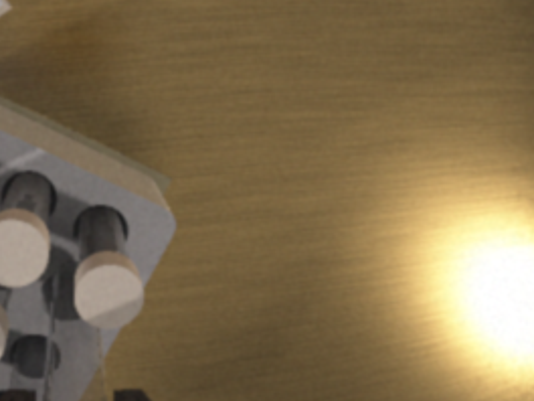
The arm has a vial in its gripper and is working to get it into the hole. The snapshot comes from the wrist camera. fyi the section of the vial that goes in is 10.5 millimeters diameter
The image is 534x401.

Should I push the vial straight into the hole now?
Not yet. Move the vial 2 mm to the left and 6 mm further from the camera. Then slide it straight in.
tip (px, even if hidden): (74, 279)
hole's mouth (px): (66, 297)
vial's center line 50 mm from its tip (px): (74, 389)
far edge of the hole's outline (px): (66, 321)
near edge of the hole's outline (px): (66, 271)
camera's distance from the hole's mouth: 15.5 cm
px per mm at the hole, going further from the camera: 3.6
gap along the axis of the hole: 3 mm
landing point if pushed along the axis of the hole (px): (74, 274)
